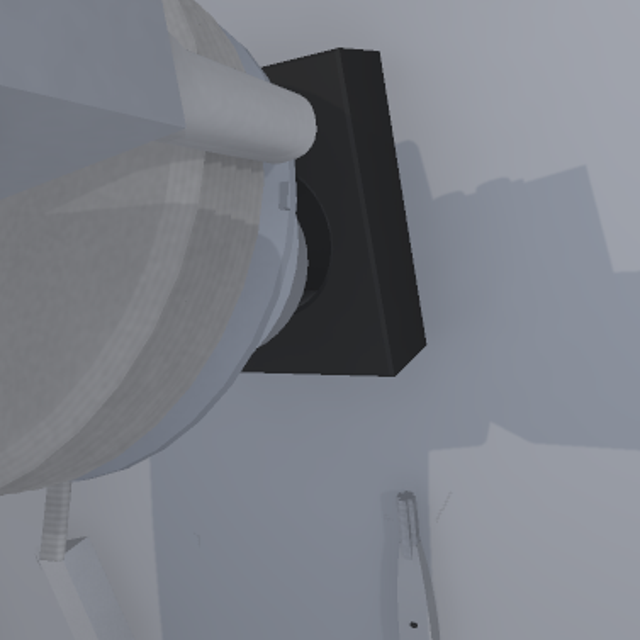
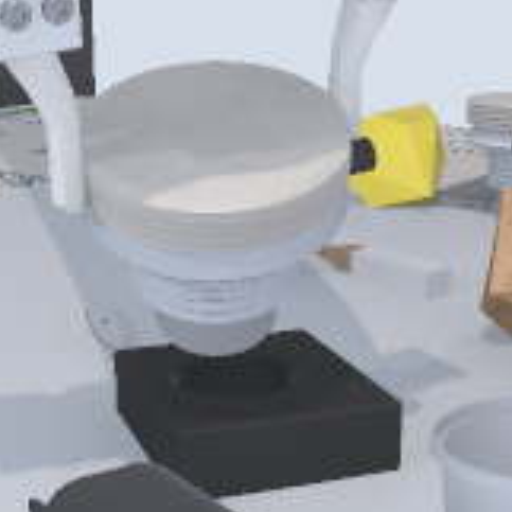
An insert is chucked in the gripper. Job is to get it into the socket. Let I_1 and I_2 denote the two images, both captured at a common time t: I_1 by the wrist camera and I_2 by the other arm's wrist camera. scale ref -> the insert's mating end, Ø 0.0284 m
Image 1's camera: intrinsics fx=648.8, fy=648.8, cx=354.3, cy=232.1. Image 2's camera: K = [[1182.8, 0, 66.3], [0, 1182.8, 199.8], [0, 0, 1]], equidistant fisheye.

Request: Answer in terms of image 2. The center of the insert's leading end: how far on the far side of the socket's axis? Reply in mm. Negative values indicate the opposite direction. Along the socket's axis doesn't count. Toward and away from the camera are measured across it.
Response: +1.2
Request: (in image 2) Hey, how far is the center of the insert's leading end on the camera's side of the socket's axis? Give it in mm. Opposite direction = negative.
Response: -1.2
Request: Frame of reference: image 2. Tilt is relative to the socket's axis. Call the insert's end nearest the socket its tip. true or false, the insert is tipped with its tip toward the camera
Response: false
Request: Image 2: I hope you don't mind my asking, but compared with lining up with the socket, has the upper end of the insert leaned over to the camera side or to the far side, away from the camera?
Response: Camera side
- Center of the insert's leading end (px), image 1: (235, 270)
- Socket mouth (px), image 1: (262, 239)
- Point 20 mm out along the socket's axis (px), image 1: (190, 266)
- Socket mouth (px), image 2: (234, 373)
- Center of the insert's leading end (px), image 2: (216, 315)
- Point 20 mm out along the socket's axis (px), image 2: (234, 290)
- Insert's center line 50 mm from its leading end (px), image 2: (212, 134)
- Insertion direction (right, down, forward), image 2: [0.04, 0.98, 0.19]
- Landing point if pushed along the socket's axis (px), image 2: (216, 371)
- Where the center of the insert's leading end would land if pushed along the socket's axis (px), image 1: (280, 251)
